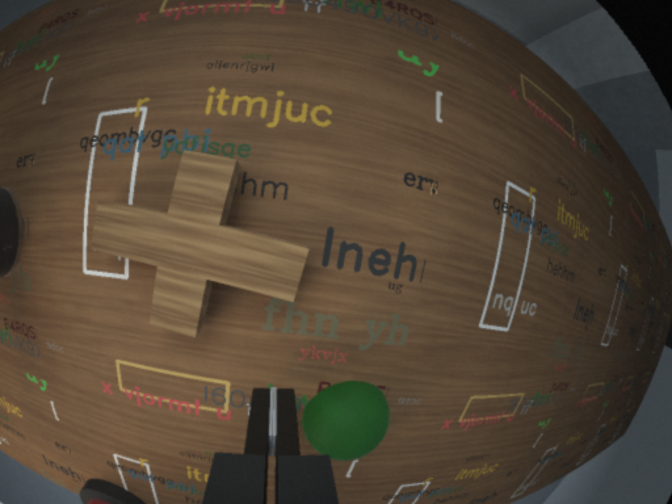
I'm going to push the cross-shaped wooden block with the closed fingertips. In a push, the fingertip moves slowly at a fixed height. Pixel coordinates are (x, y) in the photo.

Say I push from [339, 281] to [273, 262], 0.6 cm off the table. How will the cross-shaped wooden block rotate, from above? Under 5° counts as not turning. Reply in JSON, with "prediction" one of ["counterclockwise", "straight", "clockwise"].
{"prediction": "straight"}
